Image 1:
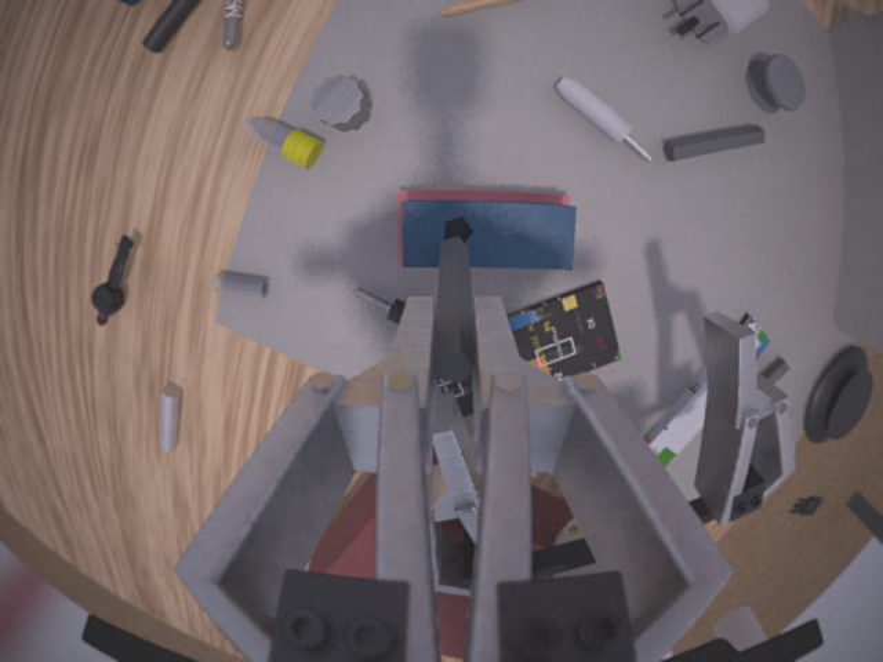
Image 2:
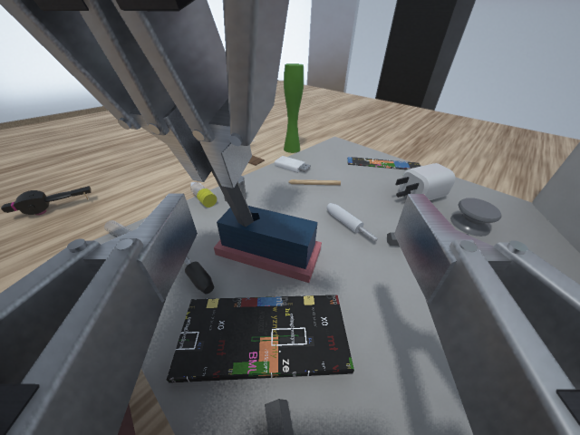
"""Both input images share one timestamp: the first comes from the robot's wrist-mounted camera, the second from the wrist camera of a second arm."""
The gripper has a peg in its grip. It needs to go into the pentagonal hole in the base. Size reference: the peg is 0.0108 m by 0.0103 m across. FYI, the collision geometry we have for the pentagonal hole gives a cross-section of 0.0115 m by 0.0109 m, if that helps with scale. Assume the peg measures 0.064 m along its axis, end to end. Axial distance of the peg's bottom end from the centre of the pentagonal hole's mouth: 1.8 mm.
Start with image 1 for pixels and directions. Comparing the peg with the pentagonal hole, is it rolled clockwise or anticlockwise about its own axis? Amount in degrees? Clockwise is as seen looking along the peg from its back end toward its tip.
1° anticlockwise

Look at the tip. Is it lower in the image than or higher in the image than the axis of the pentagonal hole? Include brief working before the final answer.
Tip at (453, 249), pentagonal hole at (457, 231)
Gap along the axis ≈ 1.8 mm
Pushed straight in, it lands at (453, 248)
Its miss has a component of 17.1 px toward the bottom of the picture
Scale that way ≈ 2.63 px/mm
Offset = 17.1 / 2.63 = 6.5 mm
=> lower

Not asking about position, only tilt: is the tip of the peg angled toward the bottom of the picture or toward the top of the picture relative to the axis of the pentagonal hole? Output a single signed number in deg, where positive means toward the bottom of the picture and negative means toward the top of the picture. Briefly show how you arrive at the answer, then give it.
Tip at (453, 249)
50 mm back along its center line: (453, 333)
If it were straight, that would be at (456, 277)
The difference has a component of 58.6 px toward the bottom of the picture
At about 3.68 px/mm, that's 58.6 / 3.68 = 15.9 mm
Its back end leans asin(15.9 / 50) = 19° that way, so its tip points toward the top of the picture
=> -19
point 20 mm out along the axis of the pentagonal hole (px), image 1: (459, 237)
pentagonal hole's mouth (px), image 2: (252, 217)
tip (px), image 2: (246, 220)
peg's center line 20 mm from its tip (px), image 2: (238, 202)
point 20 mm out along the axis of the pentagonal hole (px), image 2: (250, 193)
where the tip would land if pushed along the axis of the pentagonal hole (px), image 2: (246, 222)
